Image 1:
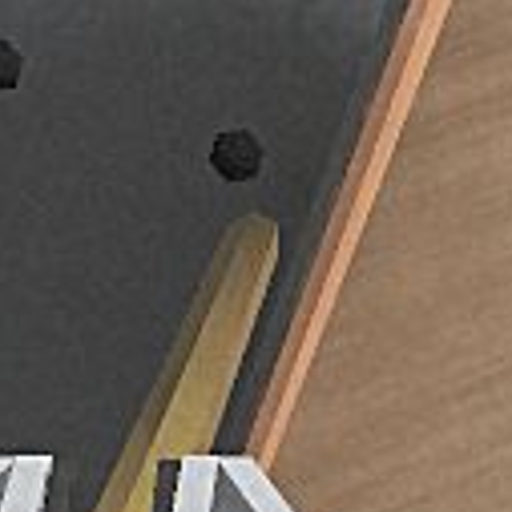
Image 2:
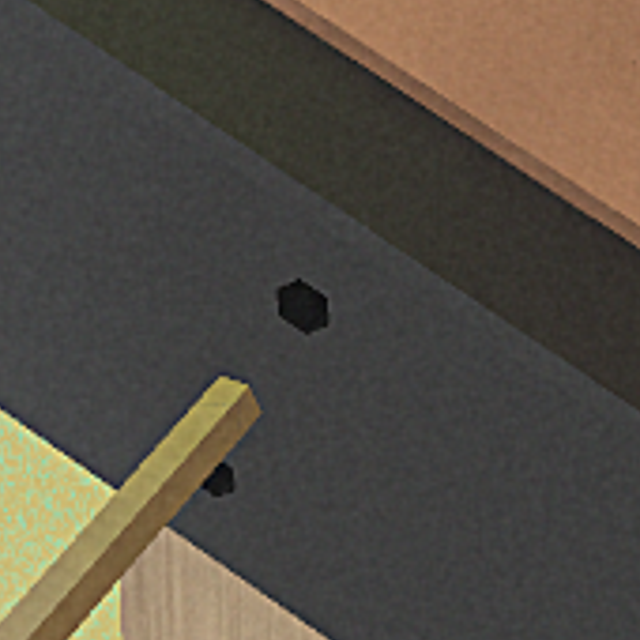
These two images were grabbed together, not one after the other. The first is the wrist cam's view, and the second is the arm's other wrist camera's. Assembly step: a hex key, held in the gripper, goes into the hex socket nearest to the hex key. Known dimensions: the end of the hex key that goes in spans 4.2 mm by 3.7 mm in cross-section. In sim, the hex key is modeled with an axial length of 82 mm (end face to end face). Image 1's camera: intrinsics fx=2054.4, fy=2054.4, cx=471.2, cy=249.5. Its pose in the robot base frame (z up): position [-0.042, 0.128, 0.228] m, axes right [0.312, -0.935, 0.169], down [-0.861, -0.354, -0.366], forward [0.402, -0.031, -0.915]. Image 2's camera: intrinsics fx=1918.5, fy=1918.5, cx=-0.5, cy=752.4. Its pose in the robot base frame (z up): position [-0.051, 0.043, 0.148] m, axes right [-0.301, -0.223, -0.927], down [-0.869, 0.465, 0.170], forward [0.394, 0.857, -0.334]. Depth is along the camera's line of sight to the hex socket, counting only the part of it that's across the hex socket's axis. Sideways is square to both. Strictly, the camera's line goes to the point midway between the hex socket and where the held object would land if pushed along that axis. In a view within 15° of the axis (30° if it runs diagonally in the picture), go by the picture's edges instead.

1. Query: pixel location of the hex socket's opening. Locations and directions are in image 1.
[236, 156]

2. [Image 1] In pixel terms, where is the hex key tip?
[254, 237]

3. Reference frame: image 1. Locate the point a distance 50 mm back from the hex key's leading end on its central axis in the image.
[153, 485]

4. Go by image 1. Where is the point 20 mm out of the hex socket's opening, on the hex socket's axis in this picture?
[190, 209]

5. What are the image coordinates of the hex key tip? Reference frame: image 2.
[234, 401]

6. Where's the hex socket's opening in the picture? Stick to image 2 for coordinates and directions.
[302, 307]

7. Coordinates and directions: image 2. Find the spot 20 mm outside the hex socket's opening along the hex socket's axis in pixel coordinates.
[163, 468]

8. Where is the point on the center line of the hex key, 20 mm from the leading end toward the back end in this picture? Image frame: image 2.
[81, 577]

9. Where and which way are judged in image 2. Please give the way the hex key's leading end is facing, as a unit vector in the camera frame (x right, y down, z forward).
[0.54, -0.64, 0.56]

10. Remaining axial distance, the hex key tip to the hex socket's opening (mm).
16 mm

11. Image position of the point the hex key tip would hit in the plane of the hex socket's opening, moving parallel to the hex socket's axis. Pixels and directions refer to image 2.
[343, 274]

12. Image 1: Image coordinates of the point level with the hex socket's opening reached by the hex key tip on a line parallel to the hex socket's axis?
[285, 193]

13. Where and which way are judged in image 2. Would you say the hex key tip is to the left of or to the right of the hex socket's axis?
right

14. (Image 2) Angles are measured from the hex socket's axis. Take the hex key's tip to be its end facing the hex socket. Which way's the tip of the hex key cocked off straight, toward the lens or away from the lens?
Away

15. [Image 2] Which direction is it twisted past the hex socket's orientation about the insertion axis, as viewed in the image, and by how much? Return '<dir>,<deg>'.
counterclockwise,20.5

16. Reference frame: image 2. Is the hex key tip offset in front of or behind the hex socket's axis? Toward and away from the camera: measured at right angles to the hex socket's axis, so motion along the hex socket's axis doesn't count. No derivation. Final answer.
in front

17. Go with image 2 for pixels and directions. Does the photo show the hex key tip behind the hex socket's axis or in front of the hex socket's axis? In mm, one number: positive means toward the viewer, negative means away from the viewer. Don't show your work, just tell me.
5

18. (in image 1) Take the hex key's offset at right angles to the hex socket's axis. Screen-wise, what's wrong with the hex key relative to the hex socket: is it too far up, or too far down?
It's too far down on the screen.

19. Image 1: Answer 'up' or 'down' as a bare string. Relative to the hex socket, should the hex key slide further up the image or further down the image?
up
